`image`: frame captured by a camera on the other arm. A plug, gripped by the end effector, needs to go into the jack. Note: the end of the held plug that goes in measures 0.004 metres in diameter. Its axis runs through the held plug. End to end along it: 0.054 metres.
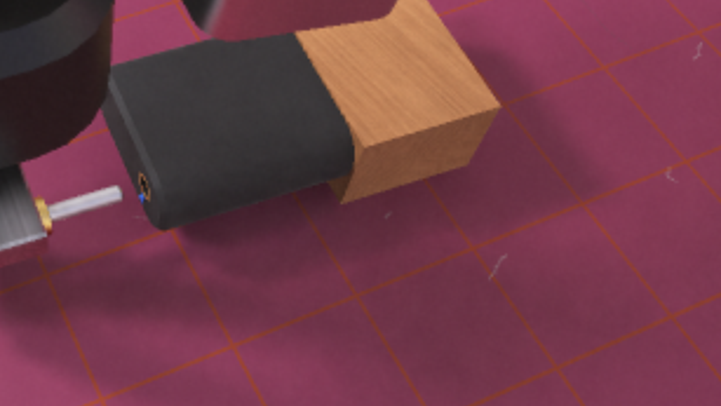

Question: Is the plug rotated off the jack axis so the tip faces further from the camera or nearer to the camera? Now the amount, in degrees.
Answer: Unclear from this view: probably between 21° nearer and 9° further. I'd look again from closer, or from another side.

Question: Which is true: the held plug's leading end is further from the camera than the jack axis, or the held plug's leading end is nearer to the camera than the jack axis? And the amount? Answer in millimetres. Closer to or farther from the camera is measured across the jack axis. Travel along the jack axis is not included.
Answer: Hard to tell from this view: probably between 5.0 mm nearer and 5.0 mm further. A closer look or another angle would help.

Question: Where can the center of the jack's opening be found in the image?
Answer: x=144, y=186

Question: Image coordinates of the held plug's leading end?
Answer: x=121, y=192

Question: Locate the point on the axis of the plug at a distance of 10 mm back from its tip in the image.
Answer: x=79, y=205

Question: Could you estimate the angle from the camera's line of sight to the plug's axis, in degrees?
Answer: 78

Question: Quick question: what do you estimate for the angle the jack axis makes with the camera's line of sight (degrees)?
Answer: 76

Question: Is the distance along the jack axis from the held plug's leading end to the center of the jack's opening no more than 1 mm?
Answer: no

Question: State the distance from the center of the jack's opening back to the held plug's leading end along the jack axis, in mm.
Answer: 5.7

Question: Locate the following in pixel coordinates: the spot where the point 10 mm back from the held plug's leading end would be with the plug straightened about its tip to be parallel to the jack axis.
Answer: x=79, y=205

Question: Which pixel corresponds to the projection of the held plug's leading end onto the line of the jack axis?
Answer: x=121, y=193

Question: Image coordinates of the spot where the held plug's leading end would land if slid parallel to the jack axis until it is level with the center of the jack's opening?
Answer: x=144, y=186
